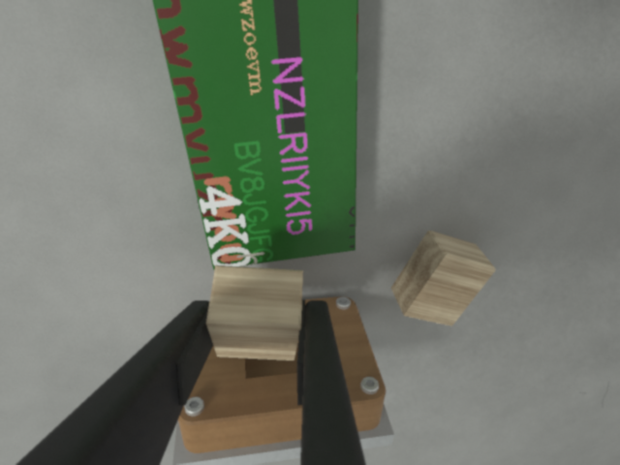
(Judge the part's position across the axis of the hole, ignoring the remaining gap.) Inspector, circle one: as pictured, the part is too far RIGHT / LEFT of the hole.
Left
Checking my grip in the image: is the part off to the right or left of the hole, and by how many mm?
Left, 7.3 mm
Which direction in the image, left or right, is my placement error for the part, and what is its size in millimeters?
Left, 7.3 mm
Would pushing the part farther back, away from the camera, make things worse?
No
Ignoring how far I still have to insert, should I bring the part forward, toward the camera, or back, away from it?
I should bring it back.
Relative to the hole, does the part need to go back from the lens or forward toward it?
Back from the lens, 3.0 mm.
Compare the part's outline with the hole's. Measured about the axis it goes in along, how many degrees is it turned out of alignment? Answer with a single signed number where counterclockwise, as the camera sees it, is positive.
-9 degrees
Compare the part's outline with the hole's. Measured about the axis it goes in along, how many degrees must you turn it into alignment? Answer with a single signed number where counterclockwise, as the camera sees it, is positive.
+9 degrees
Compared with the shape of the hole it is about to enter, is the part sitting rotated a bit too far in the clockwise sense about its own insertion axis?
Yes
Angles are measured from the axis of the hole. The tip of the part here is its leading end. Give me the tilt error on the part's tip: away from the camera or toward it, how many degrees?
Away from the camera, 25°
